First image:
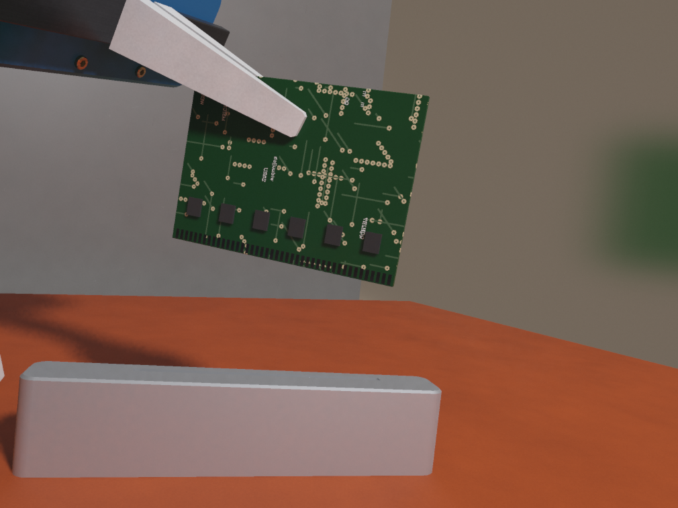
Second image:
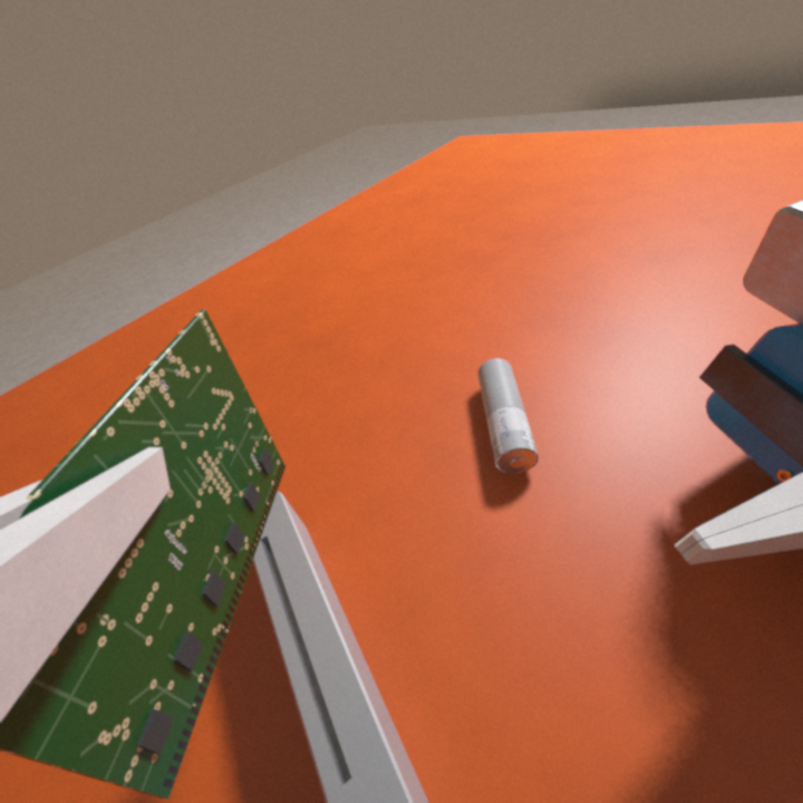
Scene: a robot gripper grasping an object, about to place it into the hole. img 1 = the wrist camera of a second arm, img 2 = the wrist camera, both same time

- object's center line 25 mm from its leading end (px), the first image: (287, 192)
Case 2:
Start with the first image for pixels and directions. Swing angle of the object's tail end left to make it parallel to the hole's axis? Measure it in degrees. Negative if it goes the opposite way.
+4
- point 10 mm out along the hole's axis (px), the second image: (285, 623)
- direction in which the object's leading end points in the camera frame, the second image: [0.16, 0.77, 0.62]
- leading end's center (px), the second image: (242, 584)
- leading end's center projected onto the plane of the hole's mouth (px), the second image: (296, 631)
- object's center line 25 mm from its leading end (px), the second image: (201, 534)
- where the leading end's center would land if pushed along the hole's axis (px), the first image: (264, 374)
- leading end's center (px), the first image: (276, 260)
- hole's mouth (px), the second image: (296, 633)
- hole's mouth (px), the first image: (263, 374)
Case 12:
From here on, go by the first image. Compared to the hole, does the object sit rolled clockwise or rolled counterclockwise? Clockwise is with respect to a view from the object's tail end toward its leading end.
clockwise
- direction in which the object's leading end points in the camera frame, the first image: [-0.18, 0.98, 0.10]
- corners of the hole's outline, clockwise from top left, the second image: (260, 540), (267, 536), (350, 775), (340, 783)
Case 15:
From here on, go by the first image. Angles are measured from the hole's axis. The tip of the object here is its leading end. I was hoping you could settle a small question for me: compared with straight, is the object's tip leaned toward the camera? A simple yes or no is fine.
No
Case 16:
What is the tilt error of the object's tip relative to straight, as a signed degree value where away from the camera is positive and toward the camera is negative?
+3°
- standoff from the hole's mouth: 4.18 cm
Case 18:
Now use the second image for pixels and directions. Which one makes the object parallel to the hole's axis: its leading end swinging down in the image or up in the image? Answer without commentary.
up
